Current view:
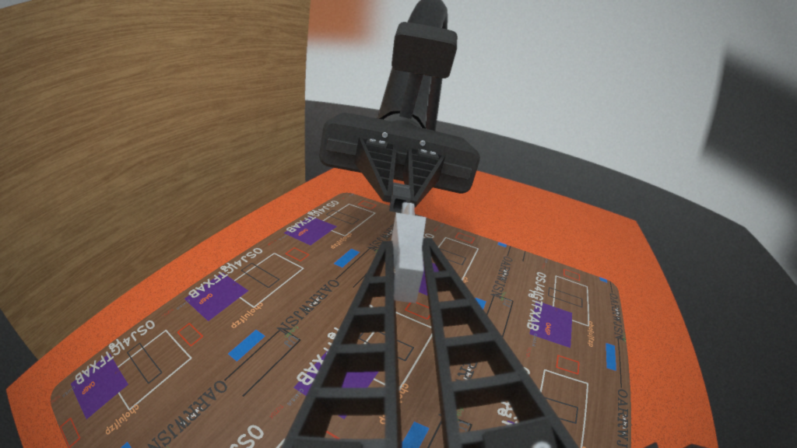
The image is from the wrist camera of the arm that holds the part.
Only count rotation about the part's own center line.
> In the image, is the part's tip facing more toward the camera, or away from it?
away
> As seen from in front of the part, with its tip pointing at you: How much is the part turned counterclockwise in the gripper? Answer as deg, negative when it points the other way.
14
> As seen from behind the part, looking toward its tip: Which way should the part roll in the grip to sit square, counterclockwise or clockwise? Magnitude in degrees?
14° counterclockwise
